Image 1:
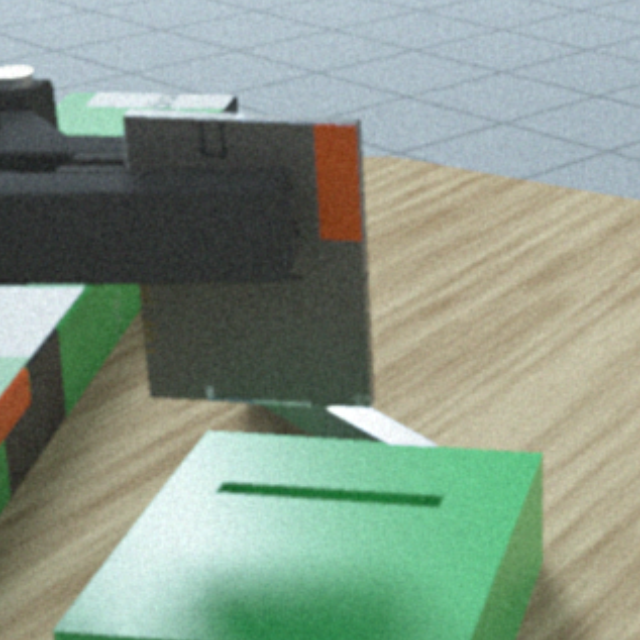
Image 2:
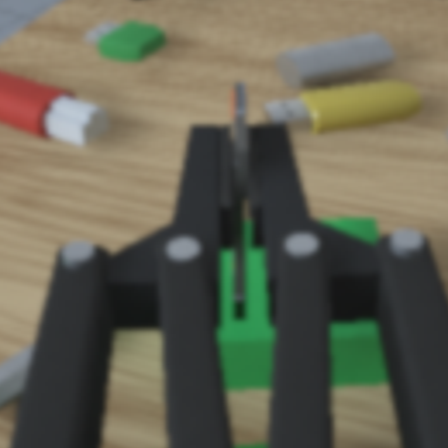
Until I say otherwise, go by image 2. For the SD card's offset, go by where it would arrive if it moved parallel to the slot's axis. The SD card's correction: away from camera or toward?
Away from the camera.

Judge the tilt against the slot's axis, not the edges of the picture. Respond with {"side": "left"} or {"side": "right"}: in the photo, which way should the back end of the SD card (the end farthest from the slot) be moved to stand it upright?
{"side": "left"}

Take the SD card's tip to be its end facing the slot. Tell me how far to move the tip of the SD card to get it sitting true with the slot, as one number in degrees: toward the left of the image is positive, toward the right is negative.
-2.7°

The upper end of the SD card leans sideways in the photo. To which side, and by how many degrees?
Right, 2.7°
